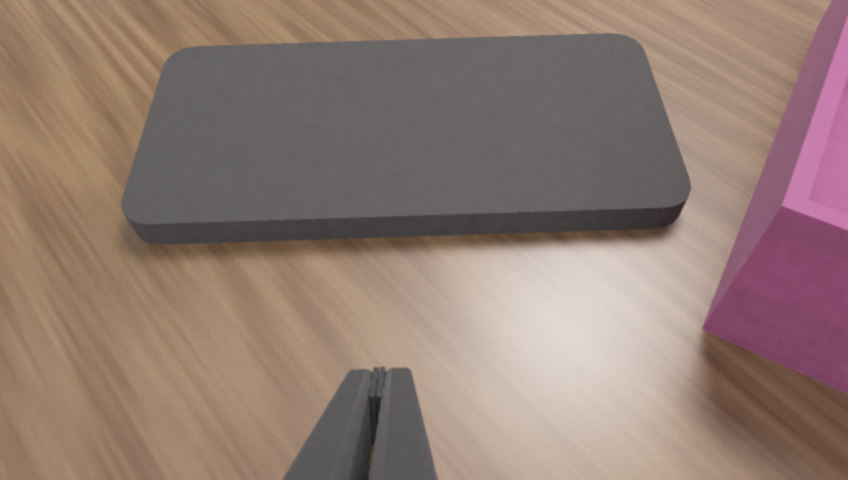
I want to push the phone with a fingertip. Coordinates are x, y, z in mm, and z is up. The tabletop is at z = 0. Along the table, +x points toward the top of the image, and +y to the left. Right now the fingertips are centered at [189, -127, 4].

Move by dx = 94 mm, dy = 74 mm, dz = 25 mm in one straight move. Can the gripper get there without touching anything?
Yes.
